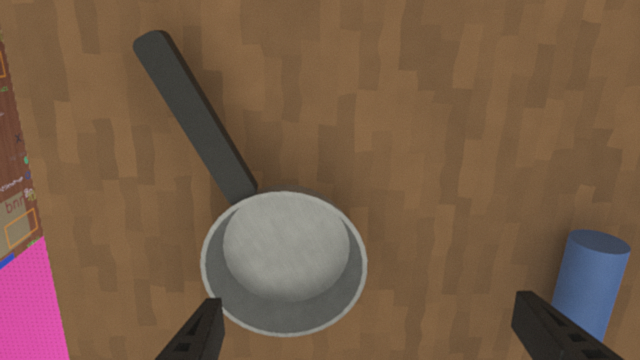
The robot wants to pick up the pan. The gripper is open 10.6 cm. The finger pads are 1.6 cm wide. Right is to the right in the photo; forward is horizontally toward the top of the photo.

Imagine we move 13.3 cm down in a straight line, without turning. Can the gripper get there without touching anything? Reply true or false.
true
